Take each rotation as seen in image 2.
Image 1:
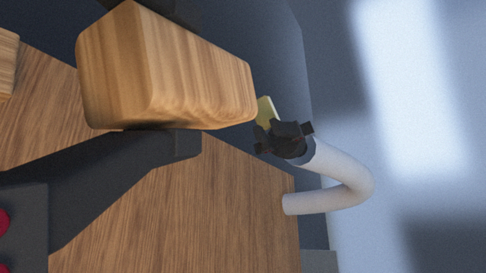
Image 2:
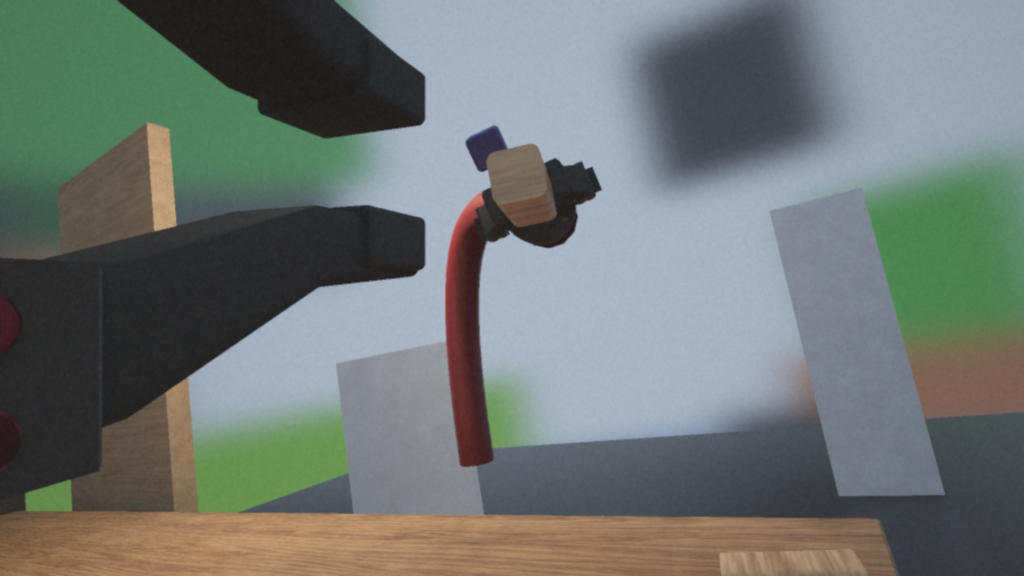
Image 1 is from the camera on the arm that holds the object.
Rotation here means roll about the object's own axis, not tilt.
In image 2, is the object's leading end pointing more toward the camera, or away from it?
Toward
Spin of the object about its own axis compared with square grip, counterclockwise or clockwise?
Clockwise
